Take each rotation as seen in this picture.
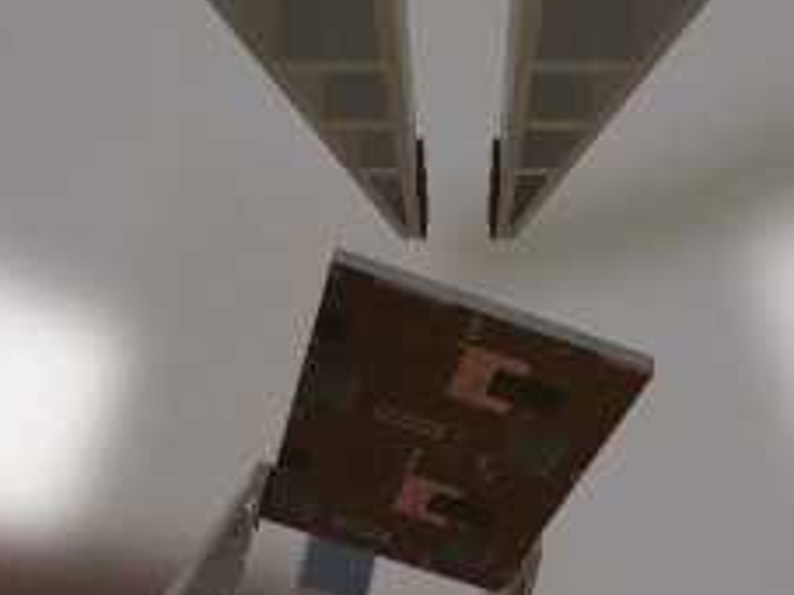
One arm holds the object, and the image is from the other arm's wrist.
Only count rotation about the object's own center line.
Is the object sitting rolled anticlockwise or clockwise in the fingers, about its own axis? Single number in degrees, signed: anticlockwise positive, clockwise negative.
-4.9
